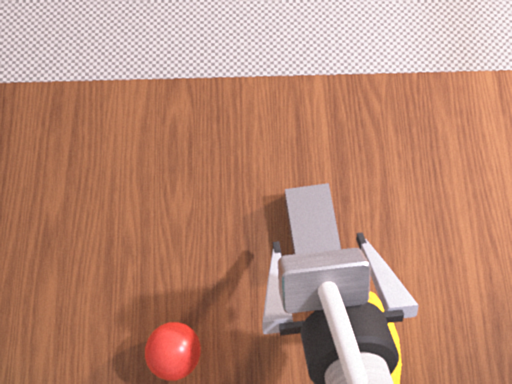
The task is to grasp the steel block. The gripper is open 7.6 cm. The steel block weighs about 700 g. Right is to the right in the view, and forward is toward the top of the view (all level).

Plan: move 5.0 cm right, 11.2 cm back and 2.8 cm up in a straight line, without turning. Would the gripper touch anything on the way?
No
